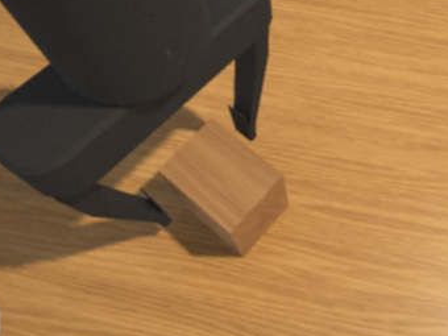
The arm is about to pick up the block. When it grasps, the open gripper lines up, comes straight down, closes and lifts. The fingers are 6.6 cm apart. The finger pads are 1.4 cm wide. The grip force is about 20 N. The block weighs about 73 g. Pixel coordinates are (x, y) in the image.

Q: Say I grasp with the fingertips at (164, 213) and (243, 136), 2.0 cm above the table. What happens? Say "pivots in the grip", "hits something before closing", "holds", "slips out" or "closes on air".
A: holds
